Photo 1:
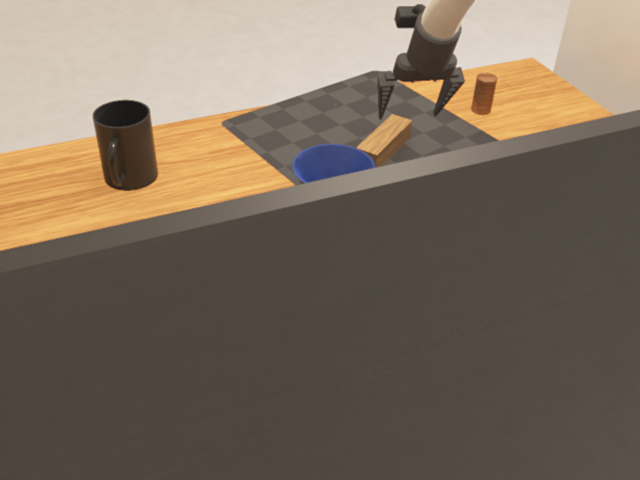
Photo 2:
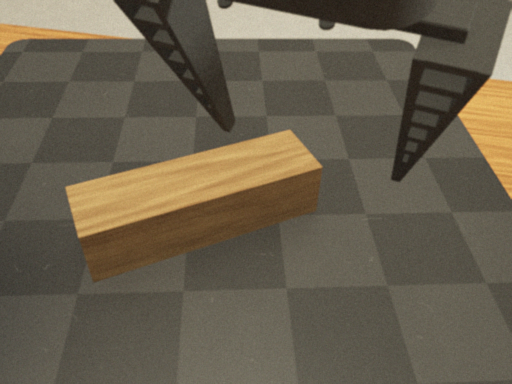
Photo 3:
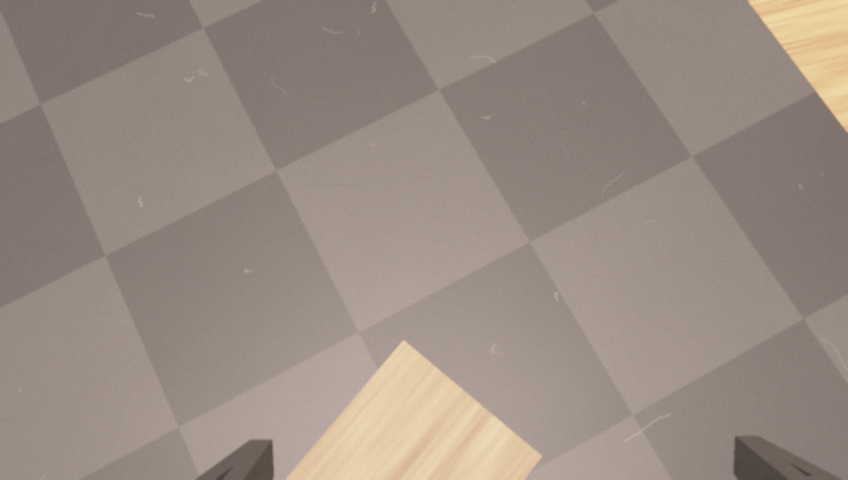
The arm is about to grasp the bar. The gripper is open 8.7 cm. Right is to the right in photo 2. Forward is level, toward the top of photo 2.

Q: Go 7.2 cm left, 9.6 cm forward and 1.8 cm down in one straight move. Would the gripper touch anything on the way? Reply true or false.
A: false
